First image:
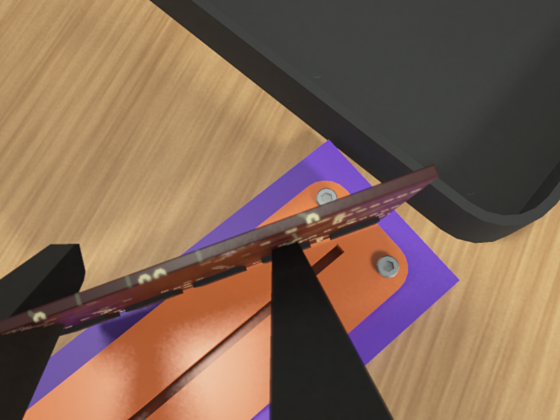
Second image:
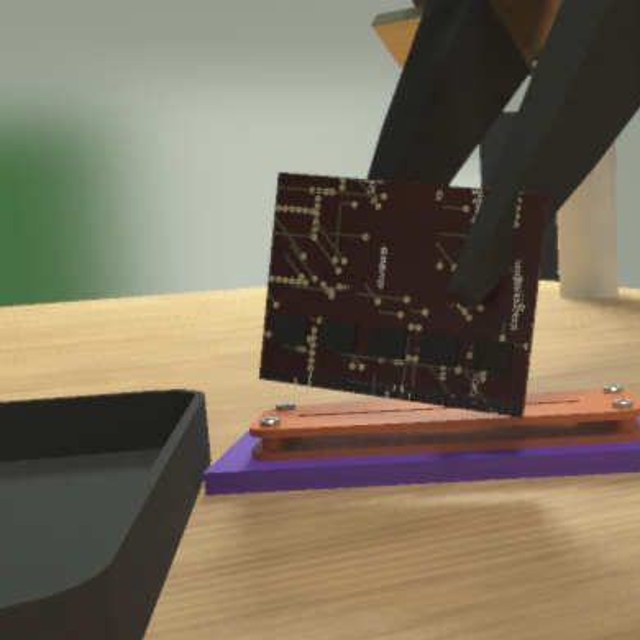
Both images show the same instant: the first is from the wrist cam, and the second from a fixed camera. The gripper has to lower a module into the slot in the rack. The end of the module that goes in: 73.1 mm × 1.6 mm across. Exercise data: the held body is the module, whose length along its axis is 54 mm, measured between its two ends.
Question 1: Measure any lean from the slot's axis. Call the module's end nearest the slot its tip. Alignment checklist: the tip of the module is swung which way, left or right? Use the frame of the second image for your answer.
left
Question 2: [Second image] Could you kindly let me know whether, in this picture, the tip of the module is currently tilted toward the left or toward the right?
The tip is tilted toward the left.
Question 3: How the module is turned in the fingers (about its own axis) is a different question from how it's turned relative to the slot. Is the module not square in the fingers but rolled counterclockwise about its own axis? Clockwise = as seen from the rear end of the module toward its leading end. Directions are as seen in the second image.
Yes
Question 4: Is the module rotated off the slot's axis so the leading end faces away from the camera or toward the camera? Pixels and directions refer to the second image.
Toward
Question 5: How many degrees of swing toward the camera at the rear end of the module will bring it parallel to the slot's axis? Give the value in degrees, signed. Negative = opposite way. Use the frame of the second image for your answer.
4
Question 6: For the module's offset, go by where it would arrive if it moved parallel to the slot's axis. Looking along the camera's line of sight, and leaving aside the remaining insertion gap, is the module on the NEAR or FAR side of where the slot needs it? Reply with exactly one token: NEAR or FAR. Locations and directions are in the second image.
NEAR
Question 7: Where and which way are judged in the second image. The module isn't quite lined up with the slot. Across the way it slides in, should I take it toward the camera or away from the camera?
away
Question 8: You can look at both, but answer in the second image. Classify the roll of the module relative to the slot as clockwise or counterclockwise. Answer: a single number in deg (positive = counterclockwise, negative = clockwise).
-20
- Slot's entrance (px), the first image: (218, 350)
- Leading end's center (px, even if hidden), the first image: (228, 270)
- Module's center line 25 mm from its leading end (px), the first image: (203, 271)
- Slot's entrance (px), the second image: (439, 408)
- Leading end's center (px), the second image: (386, 397)
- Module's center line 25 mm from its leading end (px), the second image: (396, 299)
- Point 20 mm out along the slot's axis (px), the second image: (434, 333)
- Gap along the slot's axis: 5.6 mm
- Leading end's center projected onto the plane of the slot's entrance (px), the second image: (387, 419)
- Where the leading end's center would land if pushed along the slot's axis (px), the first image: (230, 274)
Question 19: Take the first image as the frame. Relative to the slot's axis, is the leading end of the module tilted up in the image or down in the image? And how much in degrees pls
10 degrees up
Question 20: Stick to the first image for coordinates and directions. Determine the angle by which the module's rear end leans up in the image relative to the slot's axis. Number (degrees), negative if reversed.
-10
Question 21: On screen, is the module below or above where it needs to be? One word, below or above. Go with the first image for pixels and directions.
above
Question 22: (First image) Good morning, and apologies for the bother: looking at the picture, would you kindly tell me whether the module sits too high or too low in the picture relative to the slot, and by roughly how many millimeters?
Too high, by 17.2 mm
